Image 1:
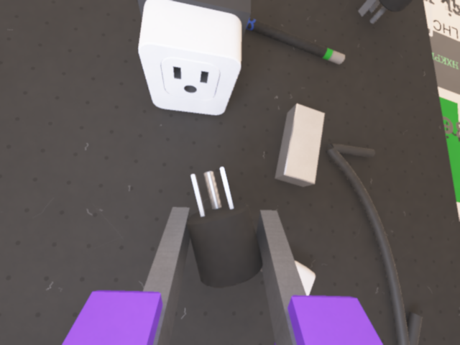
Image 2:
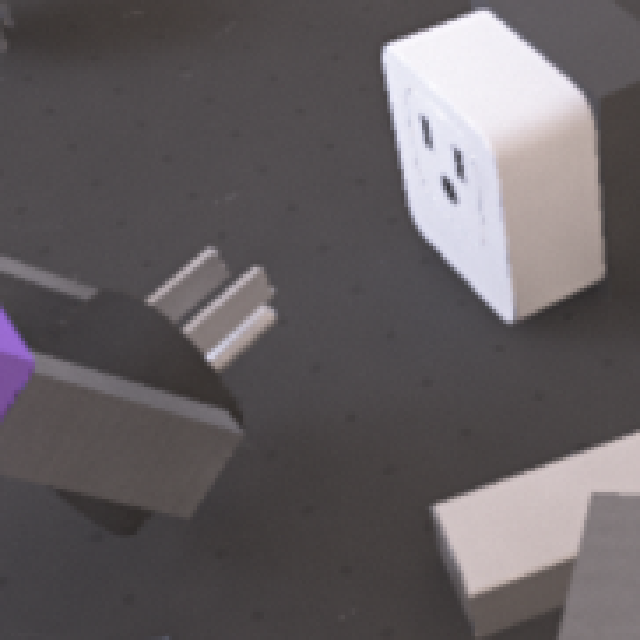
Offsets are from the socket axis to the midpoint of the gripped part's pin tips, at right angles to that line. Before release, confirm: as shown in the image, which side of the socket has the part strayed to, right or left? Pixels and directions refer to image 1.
Right

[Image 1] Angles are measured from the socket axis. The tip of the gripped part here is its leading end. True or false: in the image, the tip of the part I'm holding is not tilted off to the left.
False

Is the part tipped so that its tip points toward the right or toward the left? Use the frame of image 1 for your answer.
Its tip points toward the left.

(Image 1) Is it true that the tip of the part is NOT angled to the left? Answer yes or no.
no

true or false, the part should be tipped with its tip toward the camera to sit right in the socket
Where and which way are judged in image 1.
false

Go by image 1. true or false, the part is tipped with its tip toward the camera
true

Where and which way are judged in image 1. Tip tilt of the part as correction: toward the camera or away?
As correction, the tip should be tilted 8.2° away from the camera.
